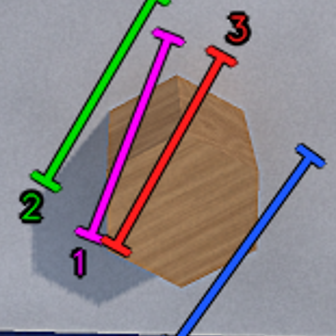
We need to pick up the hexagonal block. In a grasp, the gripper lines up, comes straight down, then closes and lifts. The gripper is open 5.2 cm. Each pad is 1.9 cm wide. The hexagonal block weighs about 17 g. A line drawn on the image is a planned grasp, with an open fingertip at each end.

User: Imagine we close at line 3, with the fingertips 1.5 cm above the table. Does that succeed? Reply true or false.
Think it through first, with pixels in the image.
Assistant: Open fingertips: (116, 246) and (221, 56)
Way in: clear.
The fingers overlap it by 1.7 cm from their tips.
Width at the pads: 3.1 cm
Once gripped, the pads press on it head-on.
Weight: about 17 g
Center of mass: (179, 176), 0.5 cm horizontally from the middle of where it's gripped
The pads can hold that.
Answer: true
